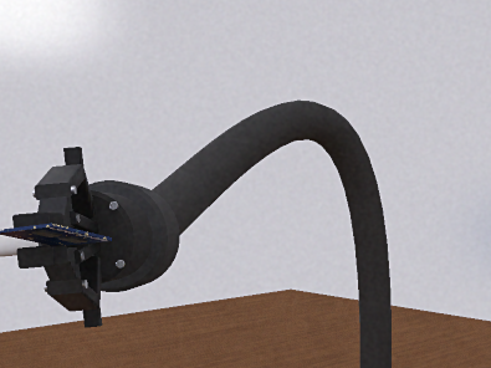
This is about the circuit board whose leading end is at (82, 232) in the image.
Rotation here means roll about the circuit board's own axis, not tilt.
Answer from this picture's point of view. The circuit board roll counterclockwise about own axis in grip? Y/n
no

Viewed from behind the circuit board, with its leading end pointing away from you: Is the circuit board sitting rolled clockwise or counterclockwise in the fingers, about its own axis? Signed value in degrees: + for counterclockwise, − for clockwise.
15

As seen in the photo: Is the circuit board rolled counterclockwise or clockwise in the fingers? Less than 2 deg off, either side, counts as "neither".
clockwise
